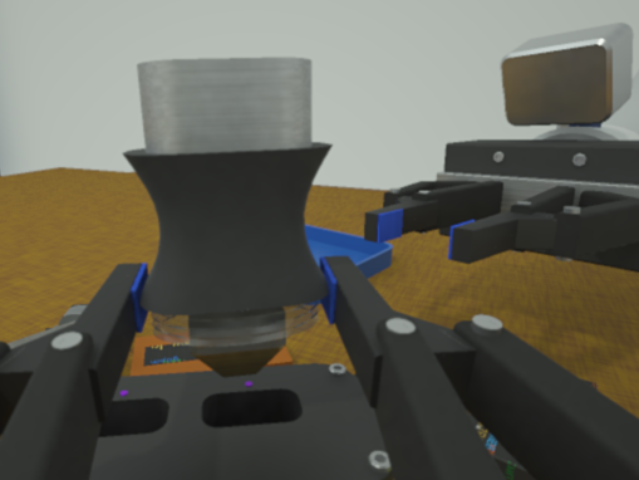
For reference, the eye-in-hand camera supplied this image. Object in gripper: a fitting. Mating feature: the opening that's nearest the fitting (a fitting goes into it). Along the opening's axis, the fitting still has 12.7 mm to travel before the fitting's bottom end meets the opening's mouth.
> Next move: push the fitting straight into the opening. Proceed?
No. Swing the fitting's top 2° toward the camera, pivoting on its tip. Roll it 2° clockwise, as seen from its top. Shift the fitting 3 mm right and 2 mm away from the camera. Then guide it straight in.
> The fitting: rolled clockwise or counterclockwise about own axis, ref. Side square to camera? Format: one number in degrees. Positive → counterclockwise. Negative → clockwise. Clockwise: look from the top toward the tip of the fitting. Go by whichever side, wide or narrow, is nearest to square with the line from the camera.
+4
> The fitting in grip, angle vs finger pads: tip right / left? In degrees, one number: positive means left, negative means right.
-1
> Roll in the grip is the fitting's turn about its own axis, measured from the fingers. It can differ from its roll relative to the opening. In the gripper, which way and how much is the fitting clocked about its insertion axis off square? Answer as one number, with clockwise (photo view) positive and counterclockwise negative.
-4°
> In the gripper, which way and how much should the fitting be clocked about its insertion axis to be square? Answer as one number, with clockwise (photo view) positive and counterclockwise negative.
4°
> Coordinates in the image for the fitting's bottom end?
(239, 371)
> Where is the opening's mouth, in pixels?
(251, 407)
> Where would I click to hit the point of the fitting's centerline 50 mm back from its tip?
(229, 176)
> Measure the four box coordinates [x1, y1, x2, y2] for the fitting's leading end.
[220, 365, 258, 377]
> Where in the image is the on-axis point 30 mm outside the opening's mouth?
(249, 306)
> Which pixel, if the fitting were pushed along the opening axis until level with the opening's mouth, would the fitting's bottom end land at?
(240, 412)
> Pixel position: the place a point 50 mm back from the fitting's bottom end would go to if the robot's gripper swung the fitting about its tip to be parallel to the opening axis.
(232, 177)
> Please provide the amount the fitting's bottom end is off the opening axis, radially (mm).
4 mm
